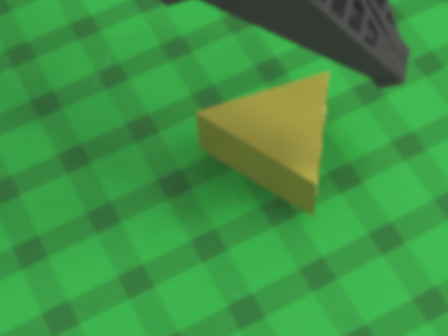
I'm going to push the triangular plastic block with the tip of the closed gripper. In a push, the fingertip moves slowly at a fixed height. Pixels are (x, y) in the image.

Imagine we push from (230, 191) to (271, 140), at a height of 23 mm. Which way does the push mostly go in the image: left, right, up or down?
up

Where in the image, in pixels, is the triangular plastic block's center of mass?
(279, 139)

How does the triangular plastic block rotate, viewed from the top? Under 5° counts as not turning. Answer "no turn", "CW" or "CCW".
no turn
